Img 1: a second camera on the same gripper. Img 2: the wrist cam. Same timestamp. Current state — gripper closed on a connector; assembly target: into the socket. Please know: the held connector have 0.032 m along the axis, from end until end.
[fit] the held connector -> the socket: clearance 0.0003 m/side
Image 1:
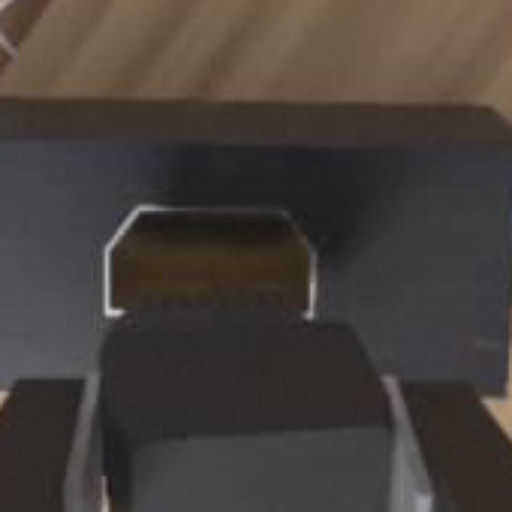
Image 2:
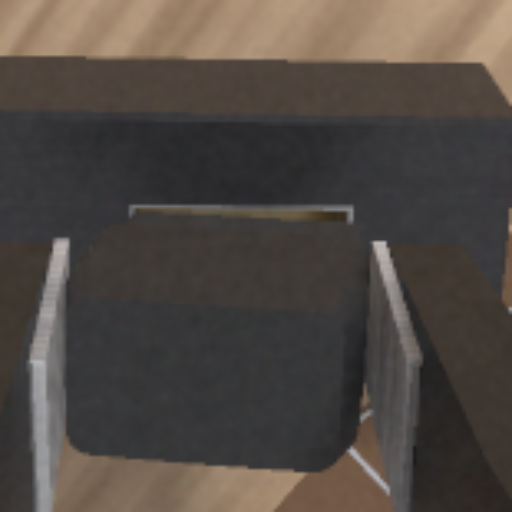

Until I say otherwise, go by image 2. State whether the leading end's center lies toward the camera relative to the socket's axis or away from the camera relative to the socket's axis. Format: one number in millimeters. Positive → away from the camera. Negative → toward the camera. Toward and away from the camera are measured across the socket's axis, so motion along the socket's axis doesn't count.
-4.7
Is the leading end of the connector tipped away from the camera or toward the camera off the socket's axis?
Away
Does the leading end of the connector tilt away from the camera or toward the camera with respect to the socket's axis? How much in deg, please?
Away, 7 degrees
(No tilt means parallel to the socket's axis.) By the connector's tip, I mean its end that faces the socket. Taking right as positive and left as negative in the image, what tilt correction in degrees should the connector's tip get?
-8°
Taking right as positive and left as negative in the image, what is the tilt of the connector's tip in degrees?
8°
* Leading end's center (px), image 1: [209, 340]
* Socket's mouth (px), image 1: [210, 262]
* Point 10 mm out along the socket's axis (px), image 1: [210, 289]
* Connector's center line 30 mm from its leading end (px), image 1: [258, 490]
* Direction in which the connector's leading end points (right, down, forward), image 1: [-0.15, -0.37, 0.92]
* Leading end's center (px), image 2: [246, 271]
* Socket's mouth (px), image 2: [240, 260]
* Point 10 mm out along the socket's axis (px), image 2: [243, 297]
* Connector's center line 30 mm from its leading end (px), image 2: [205, 376]
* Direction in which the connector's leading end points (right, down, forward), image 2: [0.15, -0.17, 0.97]
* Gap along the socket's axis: 13.6 mm
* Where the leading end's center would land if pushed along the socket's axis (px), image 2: [241, 222]
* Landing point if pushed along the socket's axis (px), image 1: [209, 299]
